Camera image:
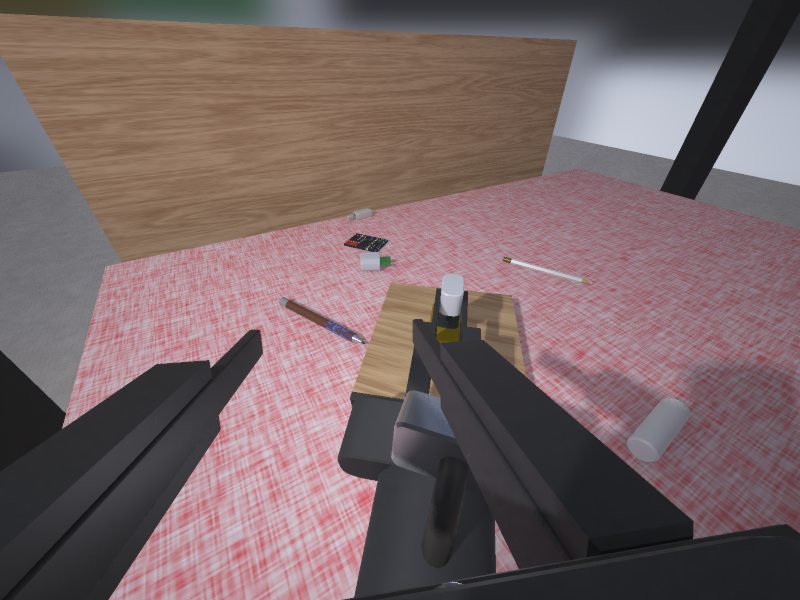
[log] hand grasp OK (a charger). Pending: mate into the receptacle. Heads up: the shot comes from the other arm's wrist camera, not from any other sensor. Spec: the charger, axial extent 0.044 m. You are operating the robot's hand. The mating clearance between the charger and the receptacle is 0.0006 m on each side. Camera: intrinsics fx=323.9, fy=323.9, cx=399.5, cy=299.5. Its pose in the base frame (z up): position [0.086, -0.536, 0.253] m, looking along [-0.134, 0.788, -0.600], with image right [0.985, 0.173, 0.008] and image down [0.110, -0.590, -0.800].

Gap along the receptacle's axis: 3.4 mm

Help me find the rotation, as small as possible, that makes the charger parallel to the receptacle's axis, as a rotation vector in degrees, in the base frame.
[-8, 0, 0]
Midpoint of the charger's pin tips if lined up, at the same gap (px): (448,317)

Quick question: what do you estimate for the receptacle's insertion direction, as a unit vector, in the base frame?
[0.00, 0.00, -1.00]
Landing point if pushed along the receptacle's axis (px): (448,318)
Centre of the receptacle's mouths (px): (448,319)
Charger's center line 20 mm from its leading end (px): (450,302)

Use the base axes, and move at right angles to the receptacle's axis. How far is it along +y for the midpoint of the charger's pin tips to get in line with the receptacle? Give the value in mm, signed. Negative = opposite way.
-2.0
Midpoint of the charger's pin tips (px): (449,316)
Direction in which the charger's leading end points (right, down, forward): [0.02, 0.71, 0.70]

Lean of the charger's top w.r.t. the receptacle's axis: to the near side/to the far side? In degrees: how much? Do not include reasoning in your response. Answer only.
8 degrees to the near side

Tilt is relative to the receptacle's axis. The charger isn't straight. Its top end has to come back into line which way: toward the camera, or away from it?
away
